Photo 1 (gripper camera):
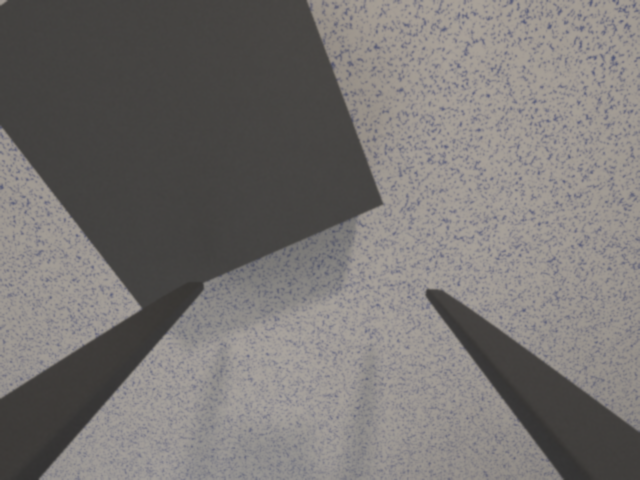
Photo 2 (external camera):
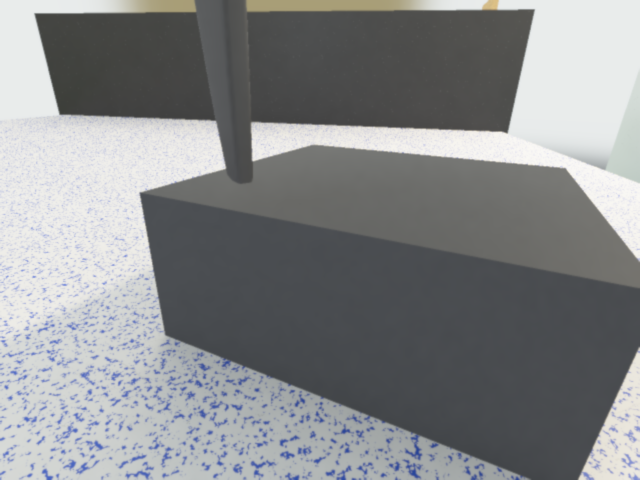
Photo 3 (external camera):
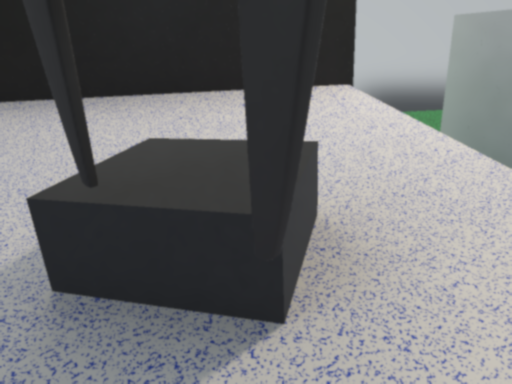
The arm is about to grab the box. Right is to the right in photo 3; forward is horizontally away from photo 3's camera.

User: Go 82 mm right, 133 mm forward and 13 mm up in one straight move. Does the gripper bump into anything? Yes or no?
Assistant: No
